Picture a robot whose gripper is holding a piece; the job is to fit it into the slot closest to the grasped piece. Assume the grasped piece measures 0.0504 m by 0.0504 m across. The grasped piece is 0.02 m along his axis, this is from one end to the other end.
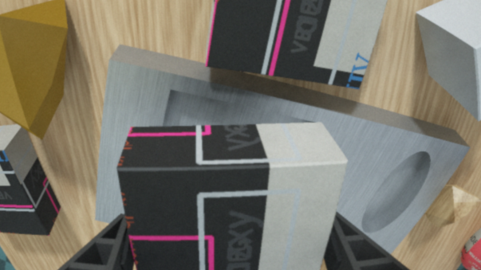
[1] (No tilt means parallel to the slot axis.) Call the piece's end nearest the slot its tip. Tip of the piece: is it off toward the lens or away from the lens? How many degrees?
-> Away from the lens, 6°
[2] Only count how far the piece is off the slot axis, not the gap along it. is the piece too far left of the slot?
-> yes
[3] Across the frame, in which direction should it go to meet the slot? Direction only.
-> right
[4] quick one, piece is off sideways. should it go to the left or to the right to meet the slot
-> to the right
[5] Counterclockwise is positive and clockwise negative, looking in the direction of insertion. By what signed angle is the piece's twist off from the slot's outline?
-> +14°
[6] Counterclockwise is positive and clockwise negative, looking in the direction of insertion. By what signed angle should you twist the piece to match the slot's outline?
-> -14°
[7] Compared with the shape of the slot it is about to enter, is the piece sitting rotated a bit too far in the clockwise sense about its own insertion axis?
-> No
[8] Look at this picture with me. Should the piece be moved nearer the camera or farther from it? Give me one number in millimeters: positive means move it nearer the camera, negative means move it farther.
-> -10.7 mm
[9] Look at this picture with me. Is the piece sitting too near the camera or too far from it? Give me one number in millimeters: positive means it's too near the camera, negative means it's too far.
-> +10.7 mm
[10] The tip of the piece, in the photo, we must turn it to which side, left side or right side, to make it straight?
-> right
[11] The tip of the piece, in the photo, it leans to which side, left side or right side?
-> left
